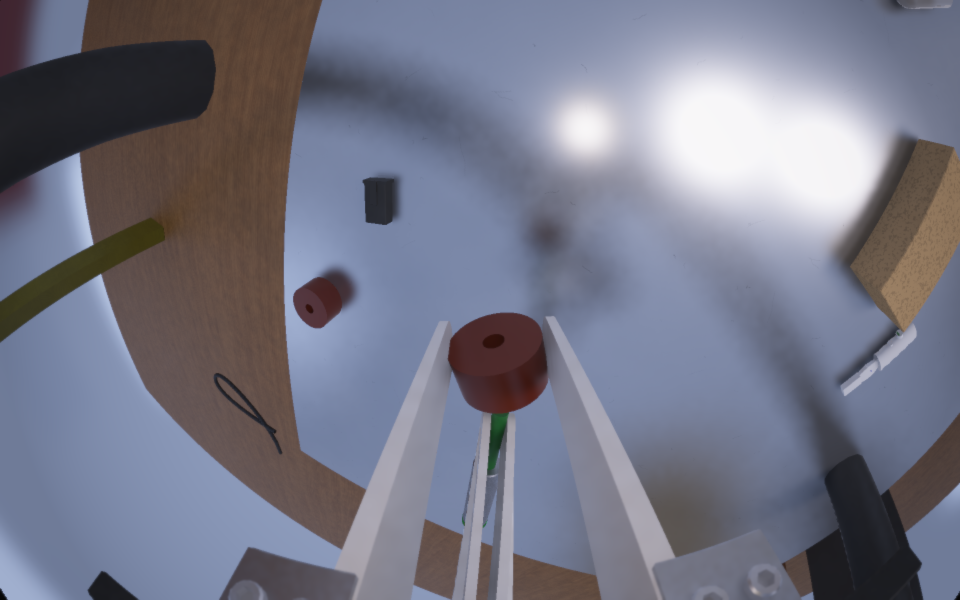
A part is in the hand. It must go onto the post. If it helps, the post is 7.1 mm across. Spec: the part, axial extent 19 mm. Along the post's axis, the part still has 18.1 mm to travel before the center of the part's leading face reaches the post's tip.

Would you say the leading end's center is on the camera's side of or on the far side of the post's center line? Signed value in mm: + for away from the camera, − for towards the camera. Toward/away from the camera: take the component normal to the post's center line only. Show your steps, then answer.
Leading end at [504, 379], post at [500, 410]
Gap along the axis ≈ 18.1 mm
Pushed straight on, it lands at [497, 412]
Its miss has a component of 2.0 px towards the camera
Scale that way ≈ 1.66 px/mm
Offset = 2.0 / 1.66 = 1.2 mm
Final answer: -1.2
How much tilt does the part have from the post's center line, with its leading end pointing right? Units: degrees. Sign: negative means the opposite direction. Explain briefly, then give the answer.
Leading end at [504, 379]
10 mm back along its center line: [499, 360]
If it were straight, that would be at [508, 358]
The difference has a component of 9.1 px left
At about 2.74 px/mm, that's 9.1 / 2.74 = 3.3 mm
Its back end leans asin(3.3 / 10) = 19° that way, so its leading end points right
Final answer: +19
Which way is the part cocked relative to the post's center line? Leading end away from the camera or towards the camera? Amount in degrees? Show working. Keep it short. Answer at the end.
Leading end at [504, 379]
10 mm back along its center line: [499, 360]
If it were straight, that would be at [508, 358]
The difference has a component of 2.3 px towards the camera
At about 1.59 px/mm, that's 2.3 / 1.59 = 1.4 mm
Its back end leans asin(1.4 / 10) = 8° that way, so its leading end points away from the camera
Final answer: 8° away
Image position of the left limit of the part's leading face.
[462, 380]
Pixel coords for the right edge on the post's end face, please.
[509, 412]
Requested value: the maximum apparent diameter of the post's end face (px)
17
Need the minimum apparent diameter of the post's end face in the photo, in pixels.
12
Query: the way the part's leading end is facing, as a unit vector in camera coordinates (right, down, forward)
[0.24, 0.84, 0.49]
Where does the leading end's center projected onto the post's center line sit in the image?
[508, 378]
